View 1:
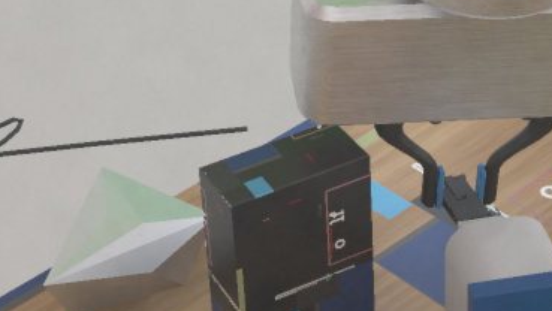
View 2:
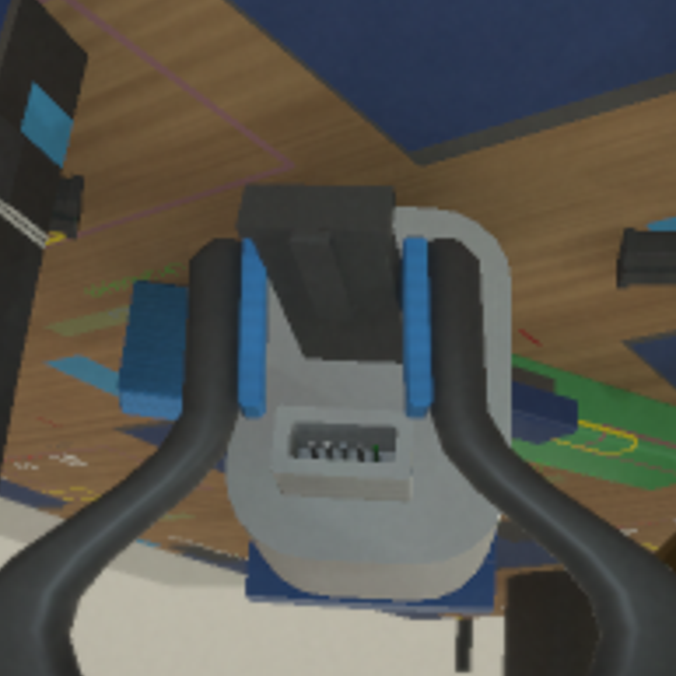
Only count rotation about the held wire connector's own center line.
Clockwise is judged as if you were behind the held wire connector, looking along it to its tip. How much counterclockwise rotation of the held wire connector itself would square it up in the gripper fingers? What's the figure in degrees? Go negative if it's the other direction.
8
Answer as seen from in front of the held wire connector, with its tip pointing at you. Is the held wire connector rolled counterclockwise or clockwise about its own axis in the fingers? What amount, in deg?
counterclockwise, 8°
